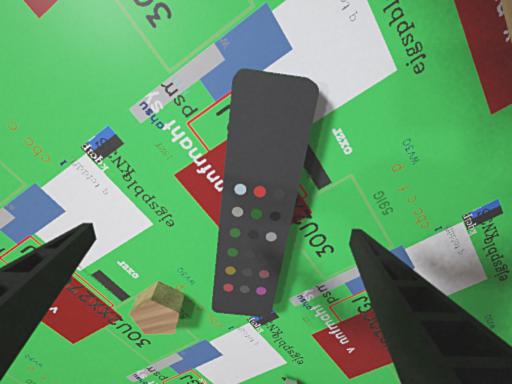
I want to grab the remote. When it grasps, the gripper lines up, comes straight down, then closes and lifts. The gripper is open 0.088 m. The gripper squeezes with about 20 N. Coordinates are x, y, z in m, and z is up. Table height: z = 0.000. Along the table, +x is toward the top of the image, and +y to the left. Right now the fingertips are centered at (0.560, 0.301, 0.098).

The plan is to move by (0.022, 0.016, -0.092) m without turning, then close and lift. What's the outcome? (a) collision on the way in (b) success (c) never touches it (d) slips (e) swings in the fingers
a
